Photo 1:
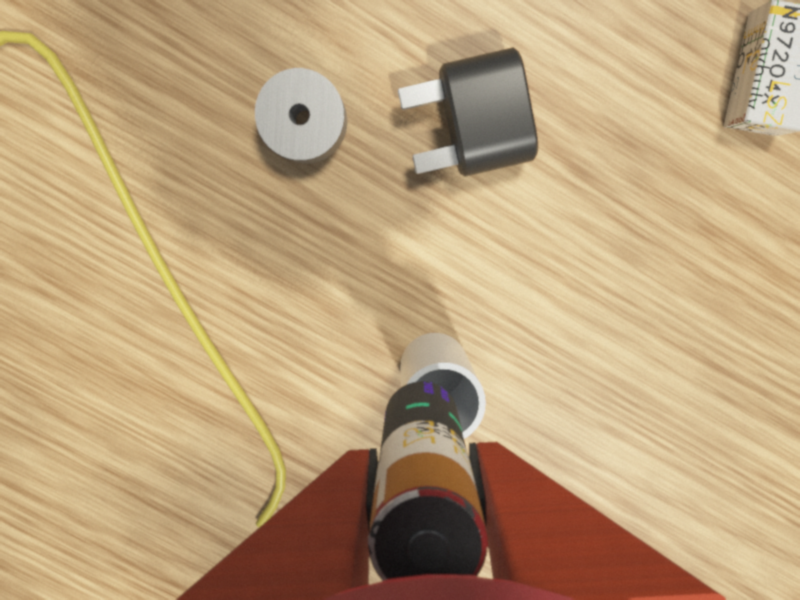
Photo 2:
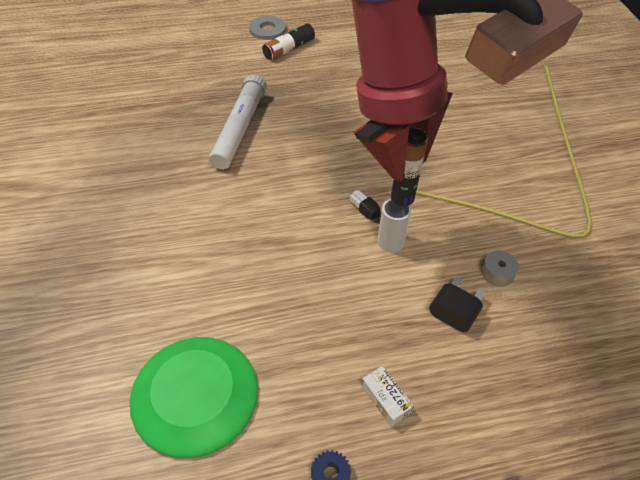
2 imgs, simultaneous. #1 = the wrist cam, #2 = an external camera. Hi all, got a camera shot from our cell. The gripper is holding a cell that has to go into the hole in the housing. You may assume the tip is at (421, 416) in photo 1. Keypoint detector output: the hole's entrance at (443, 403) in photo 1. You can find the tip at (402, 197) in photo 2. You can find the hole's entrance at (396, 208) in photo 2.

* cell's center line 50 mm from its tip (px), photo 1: (425, 495)
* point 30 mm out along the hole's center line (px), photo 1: (451, 440)
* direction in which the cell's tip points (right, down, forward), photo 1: [0.01, -0.14, 0.99]
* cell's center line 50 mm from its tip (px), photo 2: (410, 155)
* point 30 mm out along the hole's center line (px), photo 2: (400, 185)
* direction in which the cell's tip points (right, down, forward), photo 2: [-0.02, 0.63, 0.78]
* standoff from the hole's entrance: 9 mm
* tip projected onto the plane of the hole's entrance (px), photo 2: (401, 204)
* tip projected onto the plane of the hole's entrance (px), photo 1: (420, 407)
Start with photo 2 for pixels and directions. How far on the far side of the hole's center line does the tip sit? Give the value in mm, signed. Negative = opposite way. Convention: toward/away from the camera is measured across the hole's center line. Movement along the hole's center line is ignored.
6
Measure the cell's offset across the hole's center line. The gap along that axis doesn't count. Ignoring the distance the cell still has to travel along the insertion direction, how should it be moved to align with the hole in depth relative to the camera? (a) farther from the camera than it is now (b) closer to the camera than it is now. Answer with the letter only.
b
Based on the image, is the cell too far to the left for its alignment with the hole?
No
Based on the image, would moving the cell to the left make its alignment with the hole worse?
No
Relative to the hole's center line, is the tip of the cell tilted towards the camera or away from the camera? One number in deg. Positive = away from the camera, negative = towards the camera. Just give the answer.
-1
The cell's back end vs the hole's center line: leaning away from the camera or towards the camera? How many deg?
away, 1°
